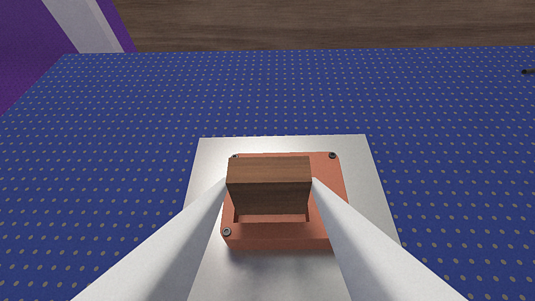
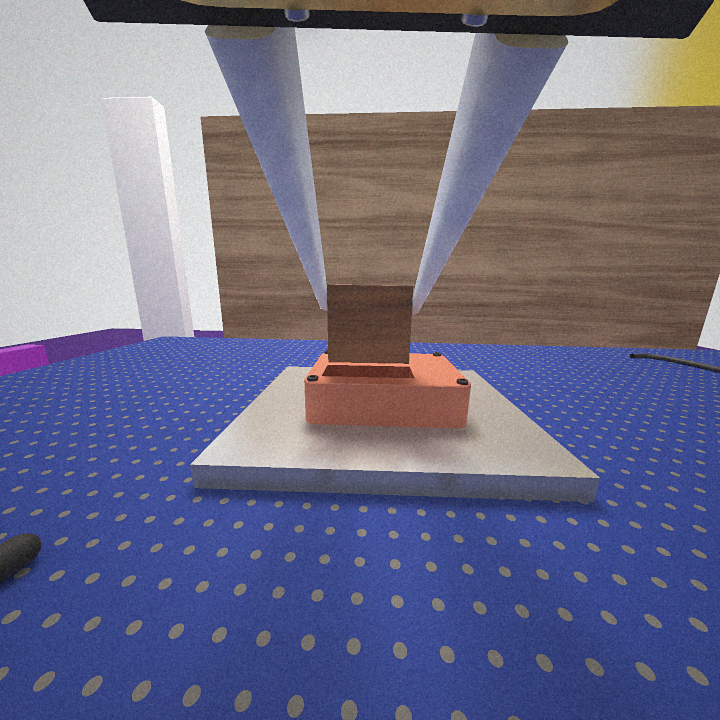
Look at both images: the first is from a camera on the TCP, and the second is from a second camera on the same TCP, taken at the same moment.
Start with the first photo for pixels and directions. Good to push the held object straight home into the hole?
Yes. It's lined up and straight, so guide it straight in.

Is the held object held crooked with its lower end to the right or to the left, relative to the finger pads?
right
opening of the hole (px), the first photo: (271, 206)
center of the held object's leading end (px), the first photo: (271, 203)
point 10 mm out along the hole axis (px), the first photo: (270, 200)
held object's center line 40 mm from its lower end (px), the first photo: (268, 173)
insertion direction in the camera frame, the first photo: [0.03, 0.60, 0.80]
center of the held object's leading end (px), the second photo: (368, 359)
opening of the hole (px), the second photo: (368, 371)
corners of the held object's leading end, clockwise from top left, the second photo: (332, 355), (405, 356), (409, 363), (328, 362)
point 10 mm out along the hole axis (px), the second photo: (368, 355)
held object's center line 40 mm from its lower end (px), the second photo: (369, 294)
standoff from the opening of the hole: 8 mm
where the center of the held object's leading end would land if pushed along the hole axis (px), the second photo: (368, 371)
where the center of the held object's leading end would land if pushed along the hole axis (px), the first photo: (271, 207)

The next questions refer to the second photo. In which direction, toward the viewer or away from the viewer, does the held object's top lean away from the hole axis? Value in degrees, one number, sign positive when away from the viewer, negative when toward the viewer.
0
